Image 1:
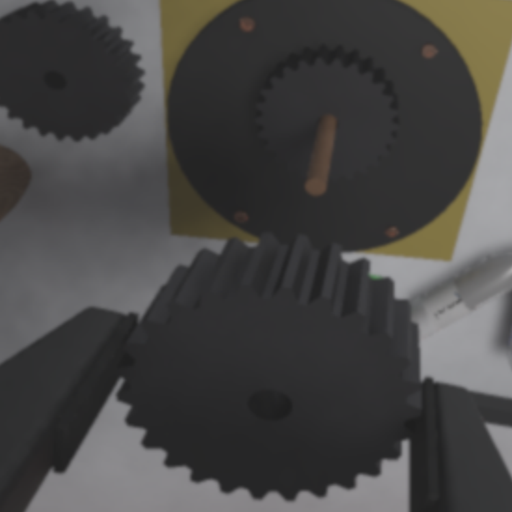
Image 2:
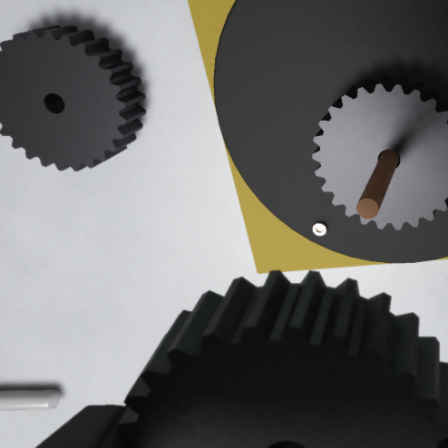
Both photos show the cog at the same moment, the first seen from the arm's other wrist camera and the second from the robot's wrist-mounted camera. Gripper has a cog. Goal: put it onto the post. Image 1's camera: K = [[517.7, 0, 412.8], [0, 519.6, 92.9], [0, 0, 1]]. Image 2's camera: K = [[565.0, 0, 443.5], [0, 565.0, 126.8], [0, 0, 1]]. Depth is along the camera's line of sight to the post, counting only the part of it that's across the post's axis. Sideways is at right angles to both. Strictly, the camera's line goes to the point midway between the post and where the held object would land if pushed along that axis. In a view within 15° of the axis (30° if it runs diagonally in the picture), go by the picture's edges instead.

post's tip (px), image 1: (315, 186)
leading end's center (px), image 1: (286, 343)
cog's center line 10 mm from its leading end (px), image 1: (274, 391)
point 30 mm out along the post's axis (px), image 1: (301, 263)
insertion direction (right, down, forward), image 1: [-0.05, -0.46, 0.89]
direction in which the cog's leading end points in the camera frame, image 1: [0.00, -0.38, 0.93]
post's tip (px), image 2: (367, 208)
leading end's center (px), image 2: (306, 391)
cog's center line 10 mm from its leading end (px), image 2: (292, 443)
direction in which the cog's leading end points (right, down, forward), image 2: [0.00, -0.38, 0.93]
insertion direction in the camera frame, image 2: [0.07, -0.30, 0.95]
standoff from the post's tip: 57 mm
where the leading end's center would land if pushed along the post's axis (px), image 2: (369, 233)
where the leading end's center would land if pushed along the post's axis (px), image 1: (320, 167)
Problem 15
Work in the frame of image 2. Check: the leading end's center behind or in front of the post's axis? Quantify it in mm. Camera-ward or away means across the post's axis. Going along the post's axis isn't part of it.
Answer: 7 mm behind
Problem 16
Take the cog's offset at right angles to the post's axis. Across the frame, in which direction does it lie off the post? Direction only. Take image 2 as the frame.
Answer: right
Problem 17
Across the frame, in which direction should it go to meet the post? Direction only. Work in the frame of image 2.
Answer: left
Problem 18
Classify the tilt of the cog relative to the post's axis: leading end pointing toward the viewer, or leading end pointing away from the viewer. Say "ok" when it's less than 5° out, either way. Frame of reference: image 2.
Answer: ok
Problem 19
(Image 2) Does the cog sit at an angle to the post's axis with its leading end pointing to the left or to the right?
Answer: left
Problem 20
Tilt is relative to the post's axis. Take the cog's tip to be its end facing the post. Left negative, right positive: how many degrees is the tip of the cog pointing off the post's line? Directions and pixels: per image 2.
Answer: -5.4°
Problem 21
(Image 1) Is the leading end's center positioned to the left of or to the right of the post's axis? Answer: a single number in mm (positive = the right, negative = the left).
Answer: 0
